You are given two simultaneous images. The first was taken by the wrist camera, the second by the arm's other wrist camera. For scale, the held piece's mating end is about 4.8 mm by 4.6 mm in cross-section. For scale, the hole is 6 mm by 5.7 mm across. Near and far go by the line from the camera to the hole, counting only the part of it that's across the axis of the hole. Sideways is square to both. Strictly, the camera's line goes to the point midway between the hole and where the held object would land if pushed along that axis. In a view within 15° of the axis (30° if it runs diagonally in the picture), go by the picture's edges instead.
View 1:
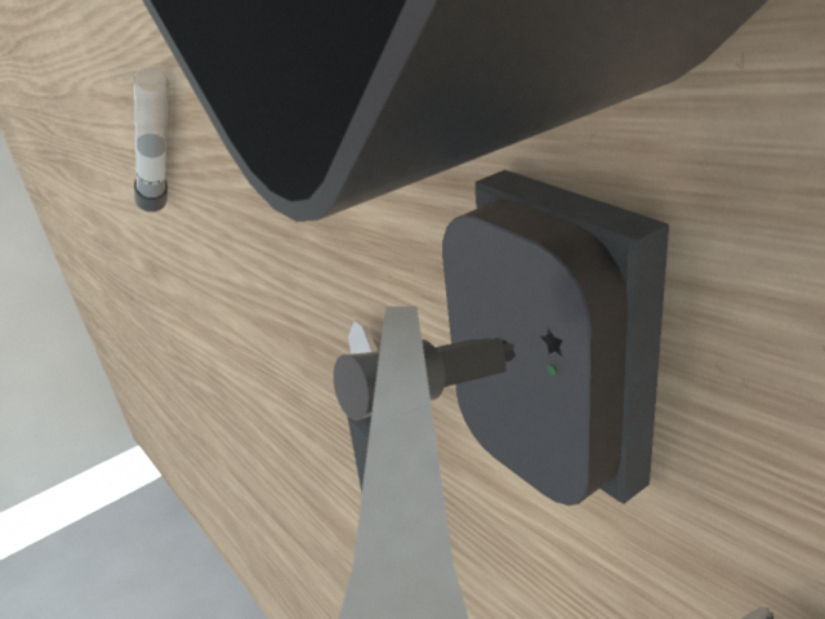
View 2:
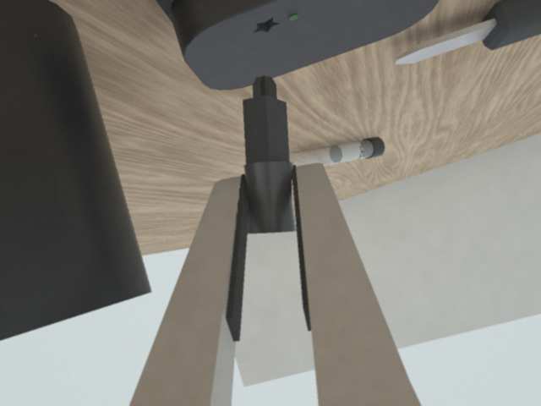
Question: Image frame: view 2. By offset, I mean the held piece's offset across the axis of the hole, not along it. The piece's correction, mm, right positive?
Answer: 4 mm
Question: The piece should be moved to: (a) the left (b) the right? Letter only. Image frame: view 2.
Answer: b
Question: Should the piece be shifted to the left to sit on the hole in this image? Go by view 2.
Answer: No
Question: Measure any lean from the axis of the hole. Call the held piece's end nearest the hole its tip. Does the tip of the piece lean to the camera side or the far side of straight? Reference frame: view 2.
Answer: It leans to the camera side, by 3°.
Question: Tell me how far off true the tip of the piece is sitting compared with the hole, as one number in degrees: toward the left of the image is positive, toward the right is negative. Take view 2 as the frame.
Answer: -15°
